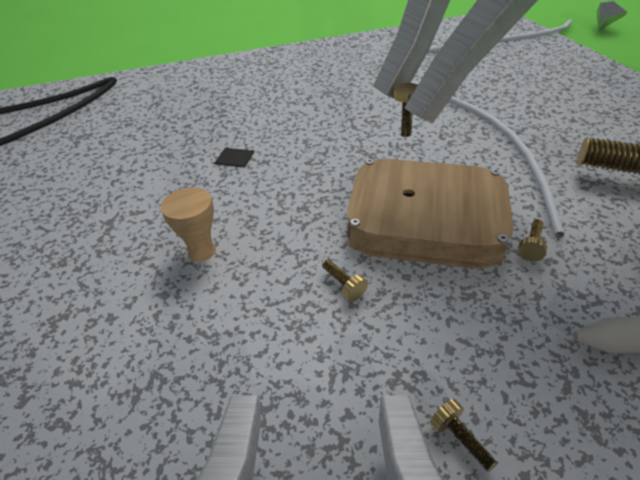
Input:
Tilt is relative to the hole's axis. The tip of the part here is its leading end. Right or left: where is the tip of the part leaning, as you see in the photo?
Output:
right
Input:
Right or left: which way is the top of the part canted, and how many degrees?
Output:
Left, 2 degrees
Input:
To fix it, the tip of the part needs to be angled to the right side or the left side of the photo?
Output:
It needs to be angled to the left side.
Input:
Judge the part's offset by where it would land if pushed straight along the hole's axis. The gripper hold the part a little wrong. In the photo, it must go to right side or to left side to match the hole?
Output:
Right side
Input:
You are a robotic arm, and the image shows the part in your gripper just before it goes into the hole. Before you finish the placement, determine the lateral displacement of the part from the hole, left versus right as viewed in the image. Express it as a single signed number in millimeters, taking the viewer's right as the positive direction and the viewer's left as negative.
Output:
-4.2 mm
